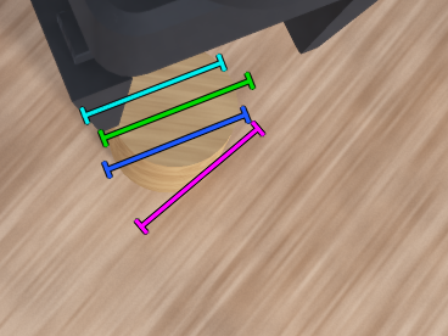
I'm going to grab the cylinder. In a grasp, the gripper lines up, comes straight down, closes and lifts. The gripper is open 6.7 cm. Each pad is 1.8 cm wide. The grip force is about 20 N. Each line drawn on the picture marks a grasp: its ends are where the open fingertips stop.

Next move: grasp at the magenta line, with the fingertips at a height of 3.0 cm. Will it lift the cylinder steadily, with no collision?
No
